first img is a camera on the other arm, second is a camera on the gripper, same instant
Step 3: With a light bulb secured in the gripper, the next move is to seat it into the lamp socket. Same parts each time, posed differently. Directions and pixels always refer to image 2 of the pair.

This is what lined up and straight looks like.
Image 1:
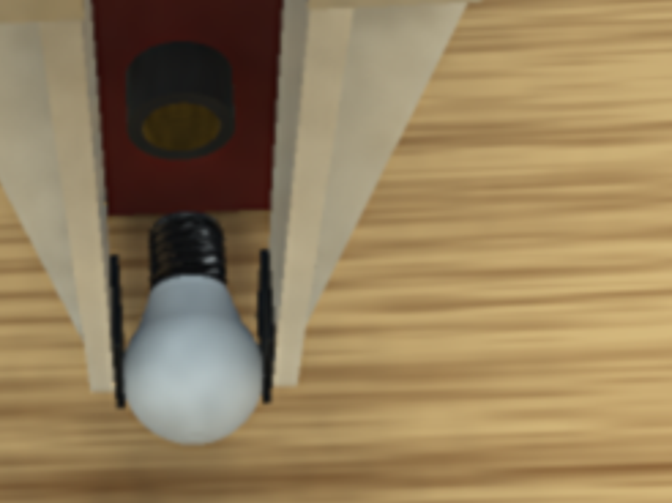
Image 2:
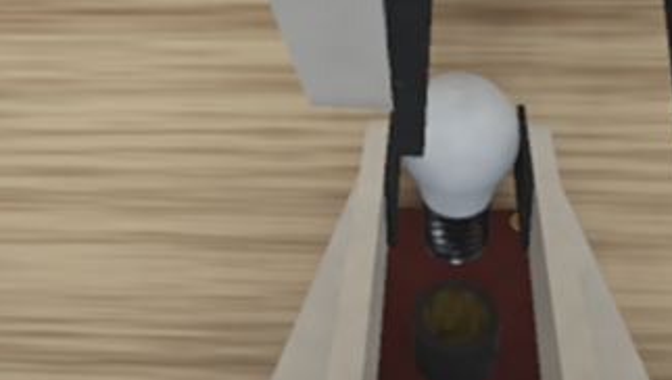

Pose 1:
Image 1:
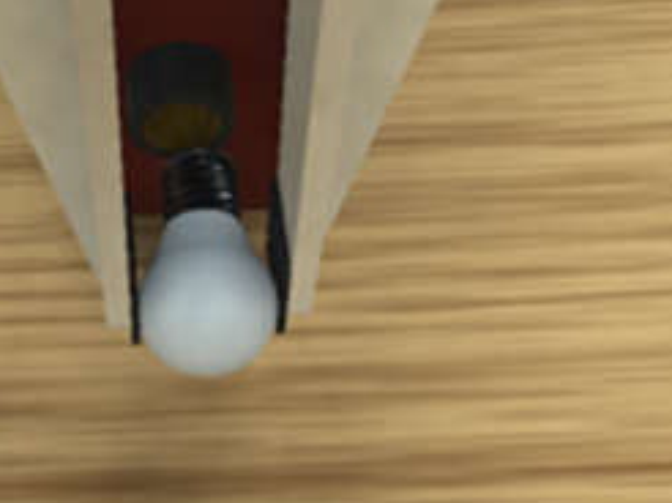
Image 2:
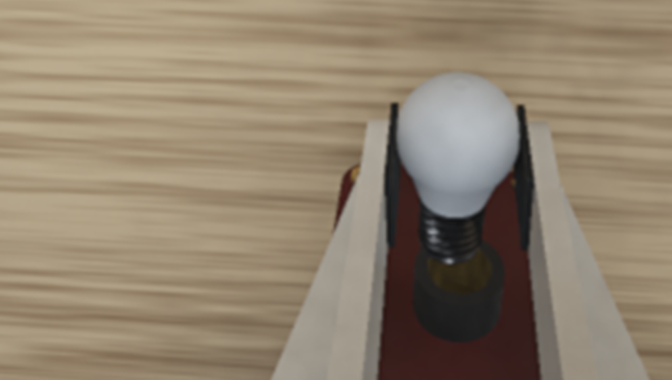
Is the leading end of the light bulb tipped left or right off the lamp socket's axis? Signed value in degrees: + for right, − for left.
0
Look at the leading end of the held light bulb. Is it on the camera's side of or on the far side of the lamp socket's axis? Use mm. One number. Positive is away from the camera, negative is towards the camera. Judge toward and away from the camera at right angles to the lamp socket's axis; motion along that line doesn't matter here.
-3
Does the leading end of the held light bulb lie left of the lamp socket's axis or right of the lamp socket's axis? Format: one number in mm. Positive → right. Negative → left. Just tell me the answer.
-2

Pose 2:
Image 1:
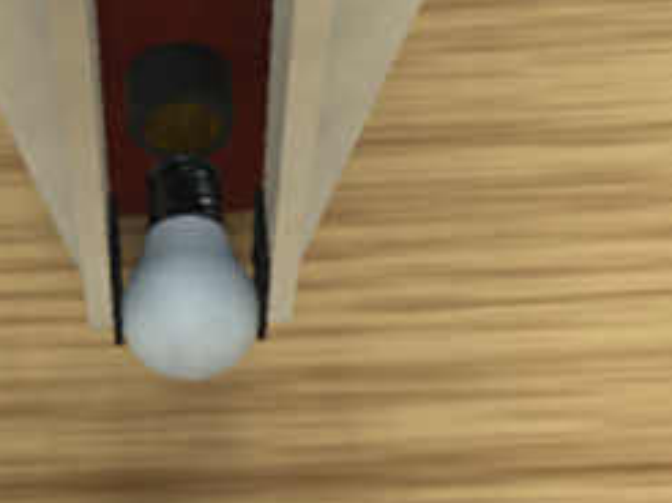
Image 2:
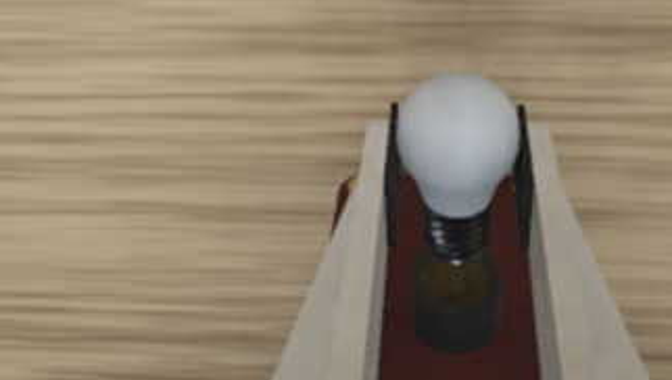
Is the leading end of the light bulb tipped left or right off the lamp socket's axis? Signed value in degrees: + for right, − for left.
0
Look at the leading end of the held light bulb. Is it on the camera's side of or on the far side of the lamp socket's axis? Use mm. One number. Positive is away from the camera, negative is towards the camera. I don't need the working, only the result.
0
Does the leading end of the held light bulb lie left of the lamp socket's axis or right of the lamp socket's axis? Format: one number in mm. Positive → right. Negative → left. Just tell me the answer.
0

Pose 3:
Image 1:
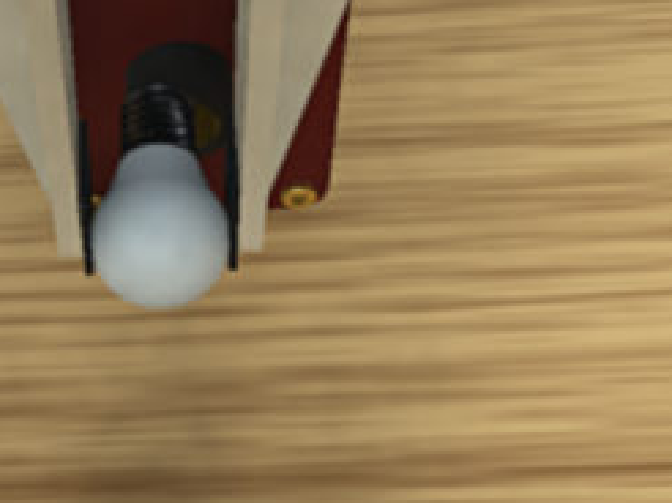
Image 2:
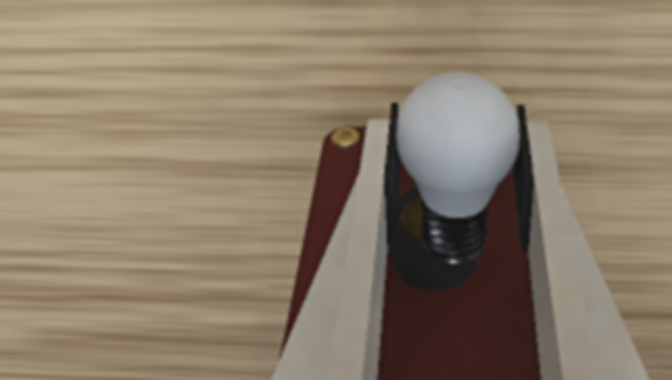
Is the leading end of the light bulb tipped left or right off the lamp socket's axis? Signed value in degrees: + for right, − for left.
-1
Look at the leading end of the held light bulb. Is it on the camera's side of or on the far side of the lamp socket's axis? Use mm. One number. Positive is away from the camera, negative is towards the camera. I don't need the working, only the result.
-7
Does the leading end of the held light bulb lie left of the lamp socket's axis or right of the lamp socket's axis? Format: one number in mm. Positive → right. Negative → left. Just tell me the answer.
4

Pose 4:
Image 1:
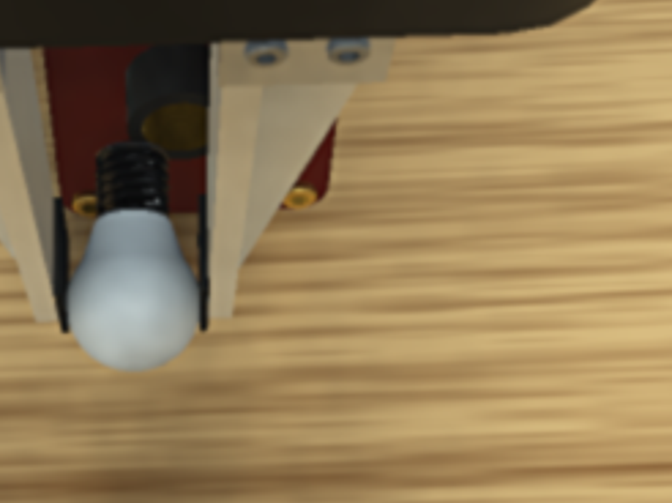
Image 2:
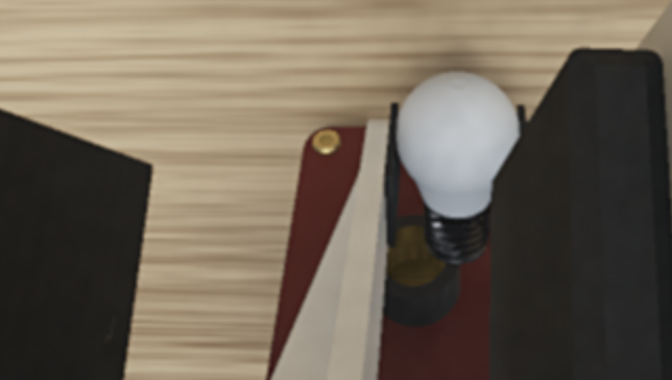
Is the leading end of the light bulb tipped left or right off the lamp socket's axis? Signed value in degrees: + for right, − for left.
-2
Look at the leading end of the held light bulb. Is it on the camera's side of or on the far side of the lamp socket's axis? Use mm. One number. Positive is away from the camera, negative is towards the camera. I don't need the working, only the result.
-1
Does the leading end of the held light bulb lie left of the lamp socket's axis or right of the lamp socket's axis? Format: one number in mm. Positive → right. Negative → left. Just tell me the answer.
8
